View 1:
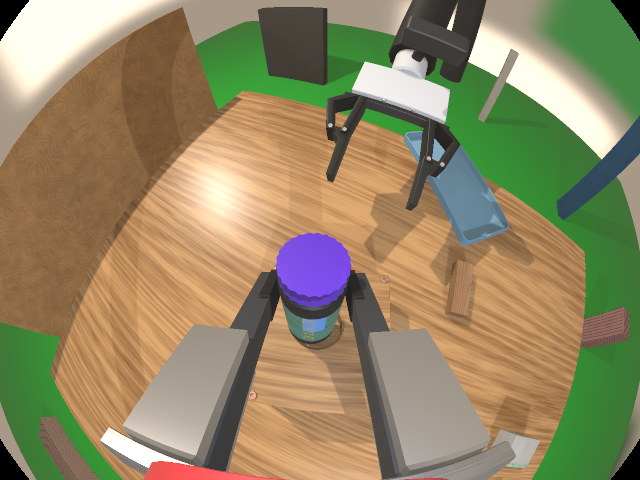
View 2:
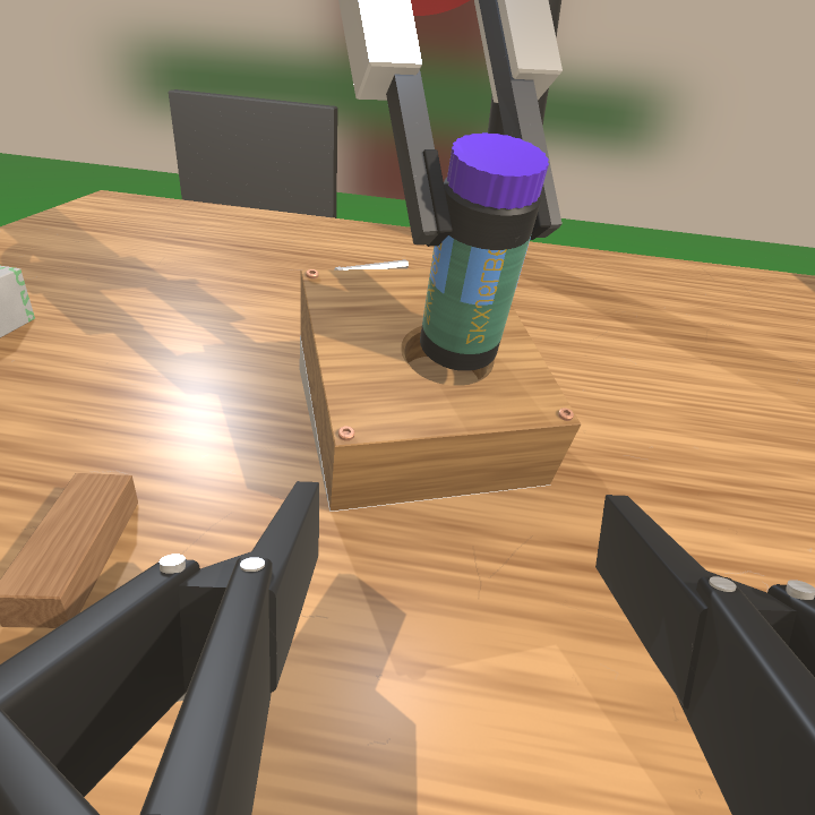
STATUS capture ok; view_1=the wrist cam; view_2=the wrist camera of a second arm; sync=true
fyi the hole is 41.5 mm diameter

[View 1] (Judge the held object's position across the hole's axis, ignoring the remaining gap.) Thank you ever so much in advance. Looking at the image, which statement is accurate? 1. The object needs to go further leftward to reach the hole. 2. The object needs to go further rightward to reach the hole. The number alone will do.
2
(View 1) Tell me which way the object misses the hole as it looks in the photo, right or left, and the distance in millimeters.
Left, 5 millimeters
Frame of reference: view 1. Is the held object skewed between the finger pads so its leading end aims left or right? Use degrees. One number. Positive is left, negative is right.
2.3
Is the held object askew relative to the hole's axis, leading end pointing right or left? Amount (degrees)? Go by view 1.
2.3° left
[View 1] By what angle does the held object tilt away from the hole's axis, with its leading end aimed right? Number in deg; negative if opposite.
-2.3
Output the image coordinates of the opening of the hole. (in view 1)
[317, 323]
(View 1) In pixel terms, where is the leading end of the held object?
[311, 322]
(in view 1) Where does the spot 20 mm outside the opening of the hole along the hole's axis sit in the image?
[317, 315]
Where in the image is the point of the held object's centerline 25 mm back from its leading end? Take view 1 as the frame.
[311, 312]
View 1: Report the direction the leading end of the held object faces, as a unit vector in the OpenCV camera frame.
[-0.05, 0.61, 0.79]
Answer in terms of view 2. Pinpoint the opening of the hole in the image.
[447, 352]
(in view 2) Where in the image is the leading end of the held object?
[458, 346]
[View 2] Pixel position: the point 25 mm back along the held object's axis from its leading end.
[467, 304]
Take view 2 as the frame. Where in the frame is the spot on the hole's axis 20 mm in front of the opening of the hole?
[455, 319]
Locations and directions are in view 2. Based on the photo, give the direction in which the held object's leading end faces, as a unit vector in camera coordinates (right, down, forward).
[-0.10, 0.68, 0.73]
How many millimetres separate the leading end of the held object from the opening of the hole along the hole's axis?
3 mm
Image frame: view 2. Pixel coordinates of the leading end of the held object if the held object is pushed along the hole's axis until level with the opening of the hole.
[456, 351]
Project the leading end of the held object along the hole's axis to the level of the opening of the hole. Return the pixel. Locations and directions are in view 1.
[311, 323]
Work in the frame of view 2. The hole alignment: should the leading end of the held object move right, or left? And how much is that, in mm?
4 mm left
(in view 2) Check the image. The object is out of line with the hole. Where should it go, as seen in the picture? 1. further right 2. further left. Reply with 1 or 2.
2
